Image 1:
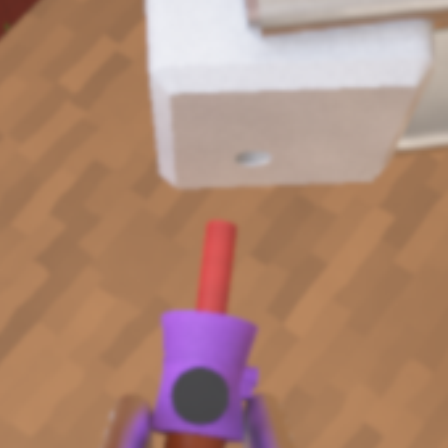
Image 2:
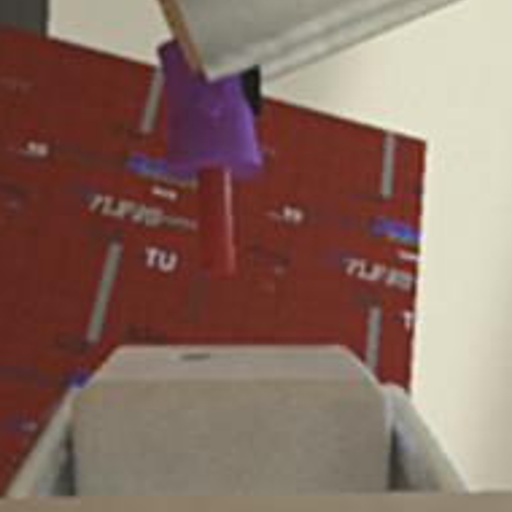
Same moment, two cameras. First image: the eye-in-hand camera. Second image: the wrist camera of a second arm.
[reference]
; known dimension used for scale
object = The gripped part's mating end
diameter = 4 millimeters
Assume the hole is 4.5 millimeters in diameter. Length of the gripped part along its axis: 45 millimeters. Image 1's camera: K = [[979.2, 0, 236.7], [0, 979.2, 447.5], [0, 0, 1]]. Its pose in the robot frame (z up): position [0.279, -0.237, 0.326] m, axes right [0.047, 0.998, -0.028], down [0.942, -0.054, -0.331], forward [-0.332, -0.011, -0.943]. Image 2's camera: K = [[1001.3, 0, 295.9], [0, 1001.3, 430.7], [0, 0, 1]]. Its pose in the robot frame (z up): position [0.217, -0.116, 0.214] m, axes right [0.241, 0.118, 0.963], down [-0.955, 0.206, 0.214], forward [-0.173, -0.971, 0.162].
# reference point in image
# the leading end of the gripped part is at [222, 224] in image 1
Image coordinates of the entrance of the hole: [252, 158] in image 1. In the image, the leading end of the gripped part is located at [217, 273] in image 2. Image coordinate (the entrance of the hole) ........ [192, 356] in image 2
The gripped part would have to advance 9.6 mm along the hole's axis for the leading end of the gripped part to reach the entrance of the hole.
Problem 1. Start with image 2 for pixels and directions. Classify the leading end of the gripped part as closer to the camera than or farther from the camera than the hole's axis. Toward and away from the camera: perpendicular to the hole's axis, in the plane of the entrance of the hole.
farther
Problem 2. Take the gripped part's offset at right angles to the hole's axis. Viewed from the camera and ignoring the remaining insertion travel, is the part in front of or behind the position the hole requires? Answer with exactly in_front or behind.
behind
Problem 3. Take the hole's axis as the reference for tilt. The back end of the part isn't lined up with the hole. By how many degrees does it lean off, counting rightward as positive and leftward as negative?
-2°
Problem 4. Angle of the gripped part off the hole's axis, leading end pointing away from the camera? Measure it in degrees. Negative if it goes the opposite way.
-10
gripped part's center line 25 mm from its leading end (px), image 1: [197, 423]
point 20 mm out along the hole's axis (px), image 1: [261, 310]
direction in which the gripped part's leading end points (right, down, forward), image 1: [0.12, -0.99, 0.07]
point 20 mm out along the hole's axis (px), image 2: [189, 183]
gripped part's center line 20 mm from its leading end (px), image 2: [209, 106]
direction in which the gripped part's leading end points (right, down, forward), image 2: [0.04, 1.00, 0.04]
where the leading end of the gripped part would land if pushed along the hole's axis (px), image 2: [218, 351]
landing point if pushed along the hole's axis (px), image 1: [218, 150]
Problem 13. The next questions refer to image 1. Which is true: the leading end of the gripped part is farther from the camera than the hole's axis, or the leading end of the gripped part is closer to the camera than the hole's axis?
closer
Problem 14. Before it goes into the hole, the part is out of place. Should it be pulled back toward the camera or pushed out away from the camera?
Pushed out
